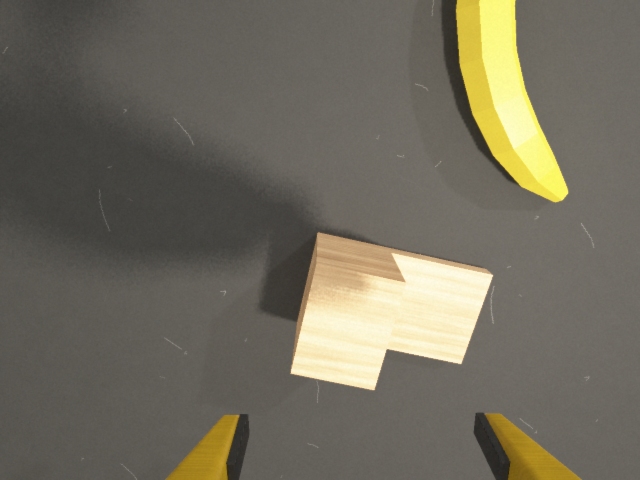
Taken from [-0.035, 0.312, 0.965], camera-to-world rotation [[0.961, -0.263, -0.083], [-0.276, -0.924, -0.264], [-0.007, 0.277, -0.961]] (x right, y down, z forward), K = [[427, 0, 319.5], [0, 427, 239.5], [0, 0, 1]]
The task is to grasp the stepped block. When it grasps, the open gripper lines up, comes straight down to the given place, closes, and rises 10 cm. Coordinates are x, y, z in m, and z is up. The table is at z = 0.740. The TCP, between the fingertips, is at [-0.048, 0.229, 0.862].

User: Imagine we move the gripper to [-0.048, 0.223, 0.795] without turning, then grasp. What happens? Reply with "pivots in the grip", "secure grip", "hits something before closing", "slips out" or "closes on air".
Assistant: closes on air

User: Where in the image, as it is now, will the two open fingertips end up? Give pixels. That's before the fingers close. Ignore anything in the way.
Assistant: [277, 329] and [423, 328]
